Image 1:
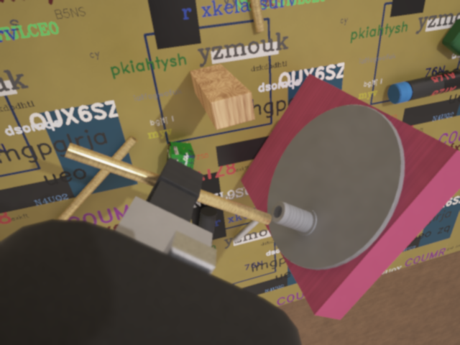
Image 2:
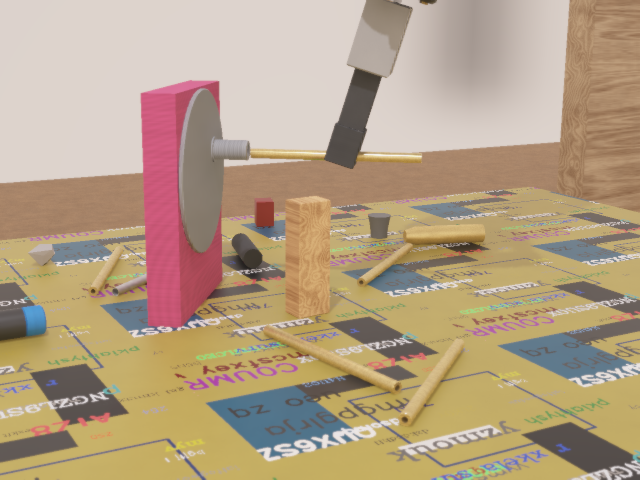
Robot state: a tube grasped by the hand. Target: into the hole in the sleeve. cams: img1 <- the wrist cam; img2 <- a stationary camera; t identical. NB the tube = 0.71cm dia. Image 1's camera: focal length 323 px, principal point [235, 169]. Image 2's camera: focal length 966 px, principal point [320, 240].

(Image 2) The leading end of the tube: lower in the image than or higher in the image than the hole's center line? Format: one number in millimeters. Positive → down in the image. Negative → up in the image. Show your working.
Leading end at [251, 153], hole at [248, 150]
Gap along the axis ≈ 0.2 mm
Pushed straight in, it lands at [251, 153]
Its miss has a component of 2.8 px down in the image
Scale that way ≈ 1.4 px/mm
Offset = 2.8 / 1.4 = 2.0 mm
Answer: +2.0
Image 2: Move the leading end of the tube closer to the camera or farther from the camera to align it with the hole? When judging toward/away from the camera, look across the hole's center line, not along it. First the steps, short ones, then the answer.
Image 2: leading end at [251, 153], hole at [248, 150]
Image 1: leading end at [268, 219], hole at [277, 211]
Let g be the gap along the axis, d the offset away from image 2's camera, and s the offset downward in image 2
s ≈ 2.0 mm
In image 2 it looks 2.1 mm out along the axis: 0.98 g + 0.21 d = 2.1
In image 1 it looks 6.8 mm across the axis (down is positive): 0.83 d - 0.55 s = 6.8
Solving: g = 0.1 mm, d = 9.5 mm
Answer: closer
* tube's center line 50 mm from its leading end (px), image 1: [200, 196]
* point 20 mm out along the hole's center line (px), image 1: [252, 202]
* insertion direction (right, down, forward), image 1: [0.82, 0.34, 0.46]
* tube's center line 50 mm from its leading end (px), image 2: [319, 155]
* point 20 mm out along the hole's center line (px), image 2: [276, 151]
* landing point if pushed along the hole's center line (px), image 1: [268, 219]
